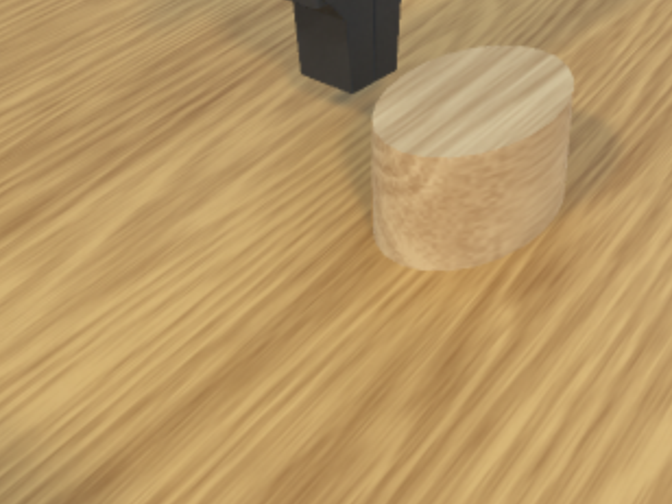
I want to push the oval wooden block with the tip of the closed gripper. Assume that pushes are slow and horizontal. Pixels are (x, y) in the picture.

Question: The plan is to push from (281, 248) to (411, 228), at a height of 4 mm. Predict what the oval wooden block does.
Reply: It slides, and turns counterclockwise by about 20° (seen from above).
